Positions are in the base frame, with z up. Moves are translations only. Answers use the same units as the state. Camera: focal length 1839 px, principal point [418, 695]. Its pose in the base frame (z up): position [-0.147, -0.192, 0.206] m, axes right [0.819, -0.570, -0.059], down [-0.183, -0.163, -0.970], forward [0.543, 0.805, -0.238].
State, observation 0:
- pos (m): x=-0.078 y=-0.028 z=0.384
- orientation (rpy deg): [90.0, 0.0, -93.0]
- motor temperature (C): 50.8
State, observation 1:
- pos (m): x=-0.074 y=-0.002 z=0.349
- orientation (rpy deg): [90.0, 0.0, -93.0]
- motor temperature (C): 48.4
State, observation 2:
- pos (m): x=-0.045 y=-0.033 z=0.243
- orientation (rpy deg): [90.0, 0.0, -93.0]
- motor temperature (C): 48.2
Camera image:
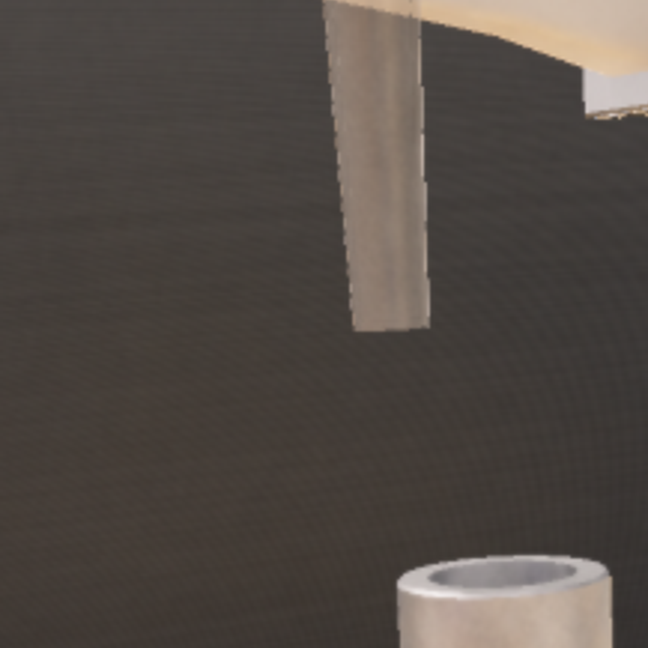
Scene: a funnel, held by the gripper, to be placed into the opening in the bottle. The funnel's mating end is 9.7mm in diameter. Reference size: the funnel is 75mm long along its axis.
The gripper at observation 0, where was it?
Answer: x=-0.078 y=-0.028 z=0.384
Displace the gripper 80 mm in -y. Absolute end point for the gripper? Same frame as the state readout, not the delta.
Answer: x=-0.045 y=-0.113 z=0.243
